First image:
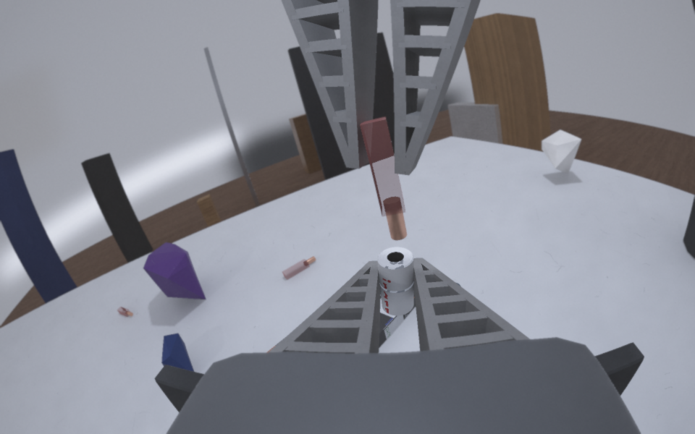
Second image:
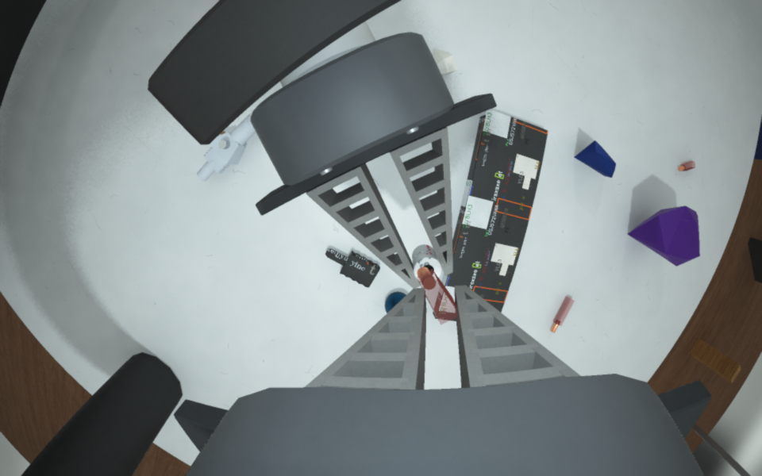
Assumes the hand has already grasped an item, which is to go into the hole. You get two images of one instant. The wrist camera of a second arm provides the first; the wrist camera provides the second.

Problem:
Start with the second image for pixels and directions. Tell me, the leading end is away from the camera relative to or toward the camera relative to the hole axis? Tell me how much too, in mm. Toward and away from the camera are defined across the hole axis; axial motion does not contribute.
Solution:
toward, 3.8 mm
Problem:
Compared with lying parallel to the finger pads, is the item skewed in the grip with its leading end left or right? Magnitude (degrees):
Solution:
left, 14°
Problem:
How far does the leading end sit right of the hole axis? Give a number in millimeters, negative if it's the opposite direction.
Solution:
-2.2
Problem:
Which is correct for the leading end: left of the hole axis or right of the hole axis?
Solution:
left
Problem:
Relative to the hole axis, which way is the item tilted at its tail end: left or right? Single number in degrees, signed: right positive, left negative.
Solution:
8
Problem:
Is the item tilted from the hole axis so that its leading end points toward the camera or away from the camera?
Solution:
toward
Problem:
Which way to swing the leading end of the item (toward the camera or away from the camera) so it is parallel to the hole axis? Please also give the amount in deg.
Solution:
away, 3°
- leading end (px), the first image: (399, 236)
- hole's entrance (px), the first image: (395, 256)
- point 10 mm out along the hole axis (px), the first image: (393, 232)
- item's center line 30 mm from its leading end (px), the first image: (378, 140)
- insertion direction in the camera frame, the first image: [0.14, 0.87, 0.47]
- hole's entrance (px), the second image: (427, 270)
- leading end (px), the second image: (422, 272)
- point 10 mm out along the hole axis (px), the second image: (429, 278)
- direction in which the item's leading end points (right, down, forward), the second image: [-0.09, -0.24, 0.97]
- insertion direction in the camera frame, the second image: [0.05, -0.23, 0.97]
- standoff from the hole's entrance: 10.9 mm
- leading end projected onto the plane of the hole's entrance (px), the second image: (421, 264)
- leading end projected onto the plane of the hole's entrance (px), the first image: (400, 264)
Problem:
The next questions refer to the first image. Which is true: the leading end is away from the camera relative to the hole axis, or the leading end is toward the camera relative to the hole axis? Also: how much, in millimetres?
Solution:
toward, 4.1 mm
